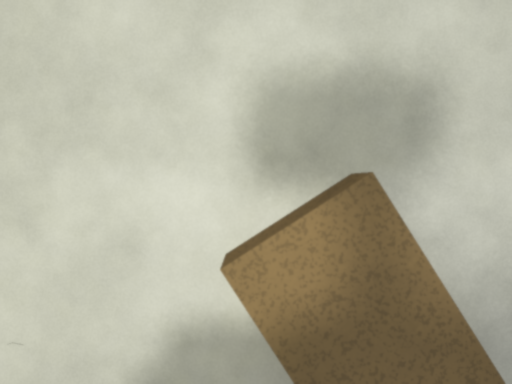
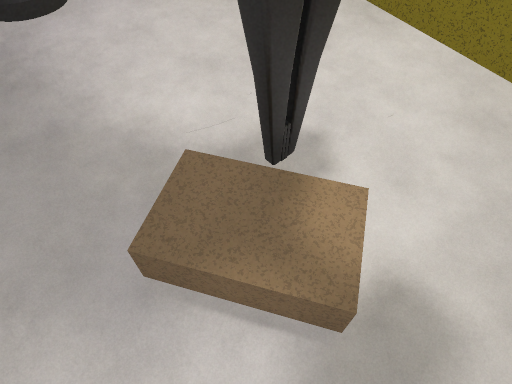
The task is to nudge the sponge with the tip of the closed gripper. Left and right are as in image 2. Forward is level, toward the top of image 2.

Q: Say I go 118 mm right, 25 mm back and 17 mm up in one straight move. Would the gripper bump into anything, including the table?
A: No
